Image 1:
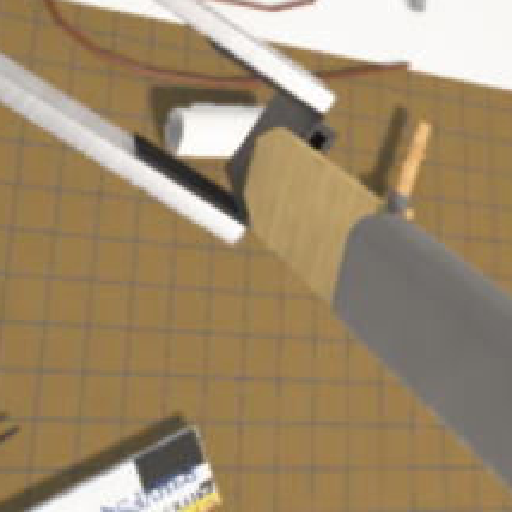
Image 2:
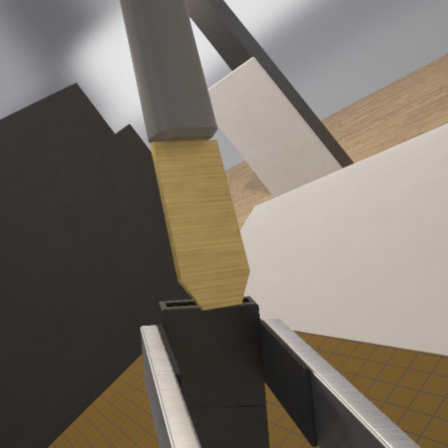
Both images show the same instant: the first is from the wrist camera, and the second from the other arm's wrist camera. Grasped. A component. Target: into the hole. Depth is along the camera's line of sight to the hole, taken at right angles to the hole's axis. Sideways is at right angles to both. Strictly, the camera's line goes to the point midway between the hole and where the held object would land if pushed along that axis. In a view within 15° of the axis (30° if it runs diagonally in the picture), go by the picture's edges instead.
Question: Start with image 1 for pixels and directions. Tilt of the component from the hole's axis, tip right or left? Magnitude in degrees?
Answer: left, 13°

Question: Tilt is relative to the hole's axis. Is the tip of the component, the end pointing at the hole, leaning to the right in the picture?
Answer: No

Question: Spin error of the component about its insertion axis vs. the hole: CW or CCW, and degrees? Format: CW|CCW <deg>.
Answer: CCW 24

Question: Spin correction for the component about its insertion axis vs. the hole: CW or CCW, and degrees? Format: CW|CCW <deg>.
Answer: CW 24

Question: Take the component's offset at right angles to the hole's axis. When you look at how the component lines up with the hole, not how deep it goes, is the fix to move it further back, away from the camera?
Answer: Yes

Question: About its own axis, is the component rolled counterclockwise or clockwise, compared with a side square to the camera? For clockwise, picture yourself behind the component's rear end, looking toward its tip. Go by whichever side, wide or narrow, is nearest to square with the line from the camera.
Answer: counterclockwise

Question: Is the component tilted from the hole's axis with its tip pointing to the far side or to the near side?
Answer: near side

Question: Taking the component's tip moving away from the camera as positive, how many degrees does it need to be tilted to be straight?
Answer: 16°

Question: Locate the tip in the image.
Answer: [252, 165]

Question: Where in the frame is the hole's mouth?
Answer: [291, 179]

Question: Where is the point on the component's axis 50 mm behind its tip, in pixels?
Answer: [377, 272]

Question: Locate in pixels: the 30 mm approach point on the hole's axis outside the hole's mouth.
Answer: [315, 221]

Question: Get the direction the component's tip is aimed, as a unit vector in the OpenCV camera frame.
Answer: [-0.47, -0.22, 0.85]

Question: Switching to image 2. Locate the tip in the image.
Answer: [222, 307]

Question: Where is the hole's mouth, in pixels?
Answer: [207, 302]

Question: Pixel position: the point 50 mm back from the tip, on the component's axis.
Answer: [181, 131]

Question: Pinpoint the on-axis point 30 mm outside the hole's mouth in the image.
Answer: [198, 199]

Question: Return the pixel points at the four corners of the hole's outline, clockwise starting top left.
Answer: [165, 302], [246, 297], [250, 302], [166, 307]

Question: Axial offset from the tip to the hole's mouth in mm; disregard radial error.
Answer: 2.5 mm

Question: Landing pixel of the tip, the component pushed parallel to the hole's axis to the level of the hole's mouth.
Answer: [222, 316]

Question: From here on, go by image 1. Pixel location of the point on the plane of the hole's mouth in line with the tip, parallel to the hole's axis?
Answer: [250, 162]

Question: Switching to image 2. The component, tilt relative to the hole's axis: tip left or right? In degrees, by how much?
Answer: right, 8°
